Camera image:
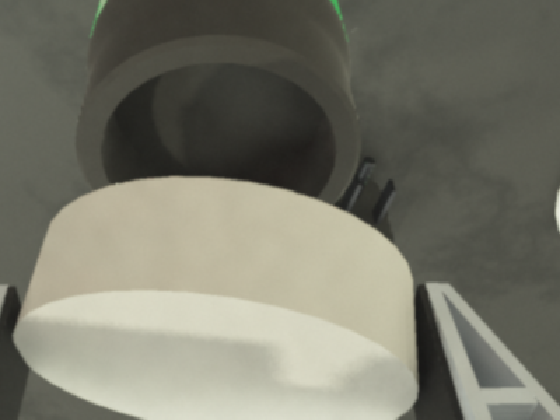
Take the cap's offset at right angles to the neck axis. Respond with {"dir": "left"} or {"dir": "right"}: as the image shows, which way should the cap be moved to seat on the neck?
{"dir": "left"}

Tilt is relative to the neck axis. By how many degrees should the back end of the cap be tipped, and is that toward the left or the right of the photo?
8°, toward the right.

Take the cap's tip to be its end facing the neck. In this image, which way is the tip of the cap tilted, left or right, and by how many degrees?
Right, 8 degrees

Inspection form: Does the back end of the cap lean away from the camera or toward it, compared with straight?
The back end leans 13° away from the camera.

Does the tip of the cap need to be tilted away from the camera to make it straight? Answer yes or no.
yes

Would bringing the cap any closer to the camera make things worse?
No

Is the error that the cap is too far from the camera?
Yes
